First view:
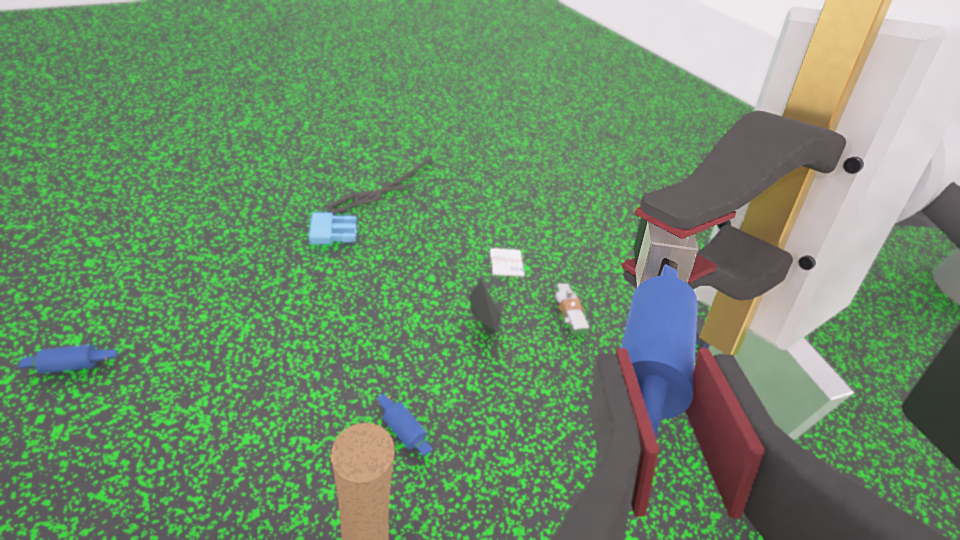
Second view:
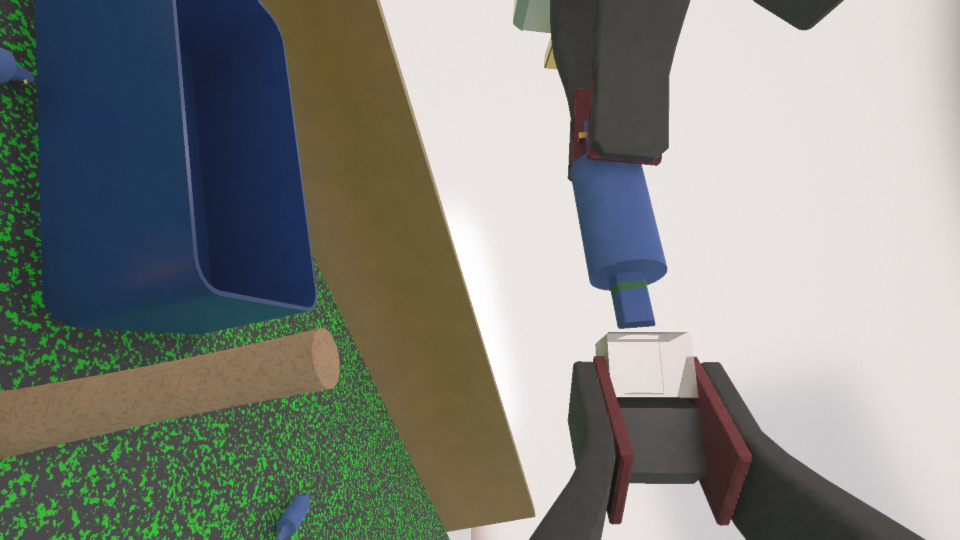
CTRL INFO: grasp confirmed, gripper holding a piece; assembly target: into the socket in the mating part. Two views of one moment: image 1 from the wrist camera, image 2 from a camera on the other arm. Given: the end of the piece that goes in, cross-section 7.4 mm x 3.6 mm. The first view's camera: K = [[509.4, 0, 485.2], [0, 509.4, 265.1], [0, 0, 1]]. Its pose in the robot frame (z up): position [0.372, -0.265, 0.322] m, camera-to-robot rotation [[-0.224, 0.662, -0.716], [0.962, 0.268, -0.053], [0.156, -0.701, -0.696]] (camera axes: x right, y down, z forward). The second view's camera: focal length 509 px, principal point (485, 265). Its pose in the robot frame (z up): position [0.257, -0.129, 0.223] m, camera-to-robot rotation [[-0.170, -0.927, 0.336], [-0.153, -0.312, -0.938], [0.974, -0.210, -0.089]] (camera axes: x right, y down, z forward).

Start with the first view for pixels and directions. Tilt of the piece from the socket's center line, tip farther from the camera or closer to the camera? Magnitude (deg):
closer, 0.1°
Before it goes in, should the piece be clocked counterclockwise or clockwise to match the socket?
counterclockwise
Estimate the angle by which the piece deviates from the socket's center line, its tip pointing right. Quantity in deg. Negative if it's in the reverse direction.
10.1
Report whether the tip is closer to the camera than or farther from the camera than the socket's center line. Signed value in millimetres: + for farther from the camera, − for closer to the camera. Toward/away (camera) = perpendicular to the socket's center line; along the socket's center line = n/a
0.0
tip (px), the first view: (667, 277)
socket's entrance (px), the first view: (667, 271)
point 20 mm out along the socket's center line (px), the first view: (676, 321)
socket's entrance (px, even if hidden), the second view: (640, 337)
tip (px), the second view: (638, 324)
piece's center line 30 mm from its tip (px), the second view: (611, 195)
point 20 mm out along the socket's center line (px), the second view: (631, 238)
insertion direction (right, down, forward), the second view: [-0.01, 0.95, -0.31]
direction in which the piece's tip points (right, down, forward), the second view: [0.06, 0.88, -0.46]
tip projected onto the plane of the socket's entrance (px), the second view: (639, 337)
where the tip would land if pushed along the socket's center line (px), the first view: (666, 272)
